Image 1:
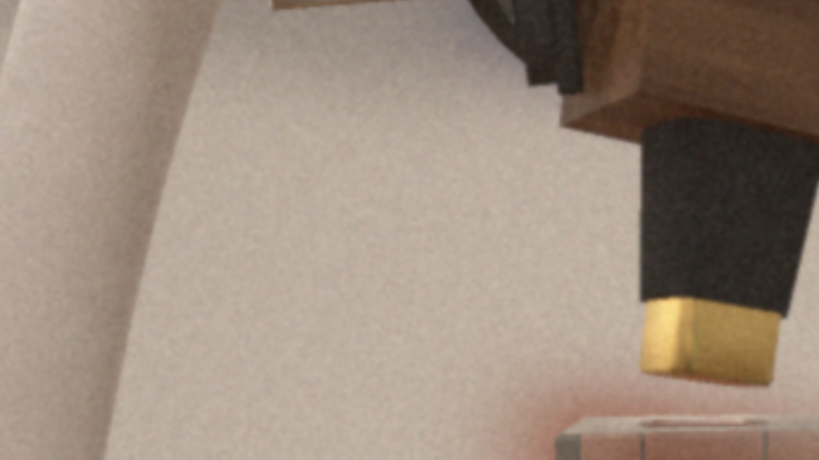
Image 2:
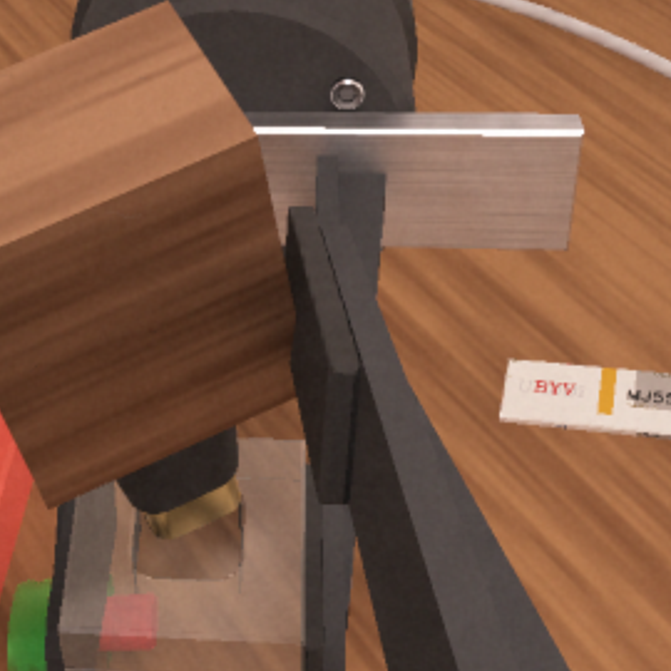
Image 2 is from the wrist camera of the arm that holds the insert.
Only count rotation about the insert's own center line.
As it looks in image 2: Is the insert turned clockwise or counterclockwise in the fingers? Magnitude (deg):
21° counterclockwise

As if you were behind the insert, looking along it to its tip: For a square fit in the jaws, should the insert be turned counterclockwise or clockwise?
clockwise

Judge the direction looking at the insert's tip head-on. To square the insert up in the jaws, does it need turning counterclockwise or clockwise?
counterclockwise

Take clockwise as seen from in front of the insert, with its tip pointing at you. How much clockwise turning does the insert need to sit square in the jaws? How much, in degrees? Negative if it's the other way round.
-21
